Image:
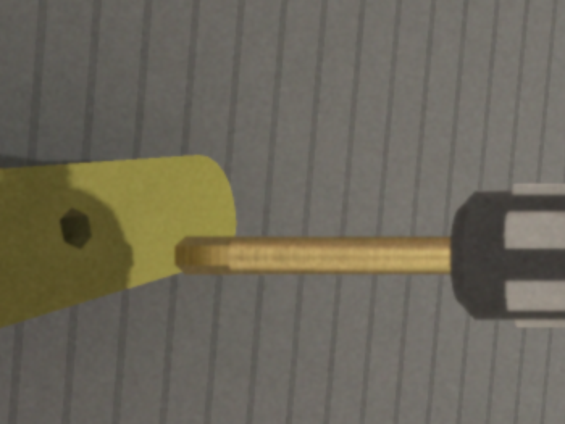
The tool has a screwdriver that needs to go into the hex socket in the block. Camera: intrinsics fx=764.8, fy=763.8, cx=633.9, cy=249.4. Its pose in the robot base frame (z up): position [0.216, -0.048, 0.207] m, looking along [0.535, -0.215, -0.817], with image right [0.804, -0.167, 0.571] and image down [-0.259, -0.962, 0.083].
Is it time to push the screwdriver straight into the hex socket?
Not yet. Swing the screwdriver's tail end 5° up in the image and 3° toward the camera, pivoting on its tip. Roll it 9° counterclockwise, as seen from its tail end. Move the screwdriver 0.6 cm up in the image and 1.2 cm toward the camera. Then slide it straight in.
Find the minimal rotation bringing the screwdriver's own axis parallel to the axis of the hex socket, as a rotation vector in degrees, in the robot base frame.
[-3, -2, 4]
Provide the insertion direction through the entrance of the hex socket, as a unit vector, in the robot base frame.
[-0.79, 0.08, -0.60]
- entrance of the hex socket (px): [76, 228]
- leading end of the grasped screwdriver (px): [182, 255]
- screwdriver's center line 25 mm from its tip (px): [320, 255]
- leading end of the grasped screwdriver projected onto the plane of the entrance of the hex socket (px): [130, 259]
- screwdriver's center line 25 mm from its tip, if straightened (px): [317, 244]
